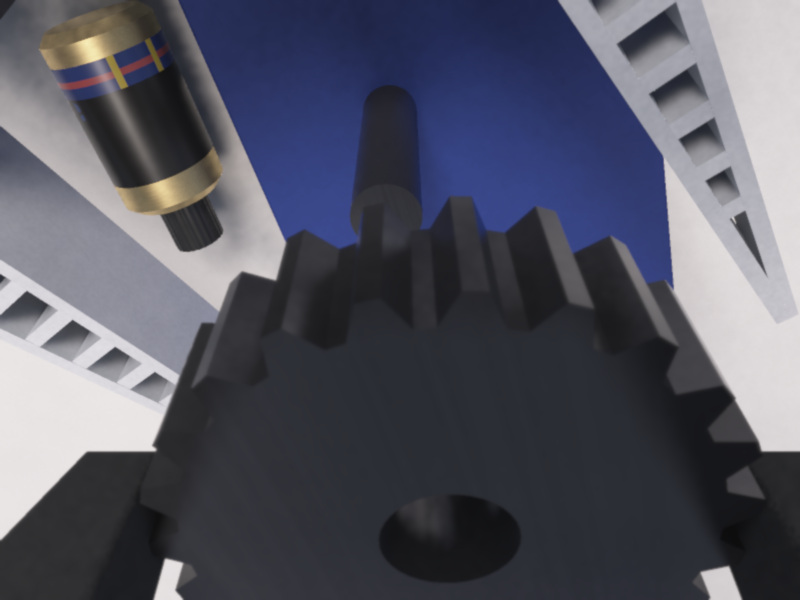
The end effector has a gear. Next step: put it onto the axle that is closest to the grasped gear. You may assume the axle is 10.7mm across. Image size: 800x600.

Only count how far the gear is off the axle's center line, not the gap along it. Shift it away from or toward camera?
Away
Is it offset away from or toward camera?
Toward
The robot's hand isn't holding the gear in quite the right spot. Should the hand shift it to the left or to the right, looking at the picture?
It should shift it to the left.
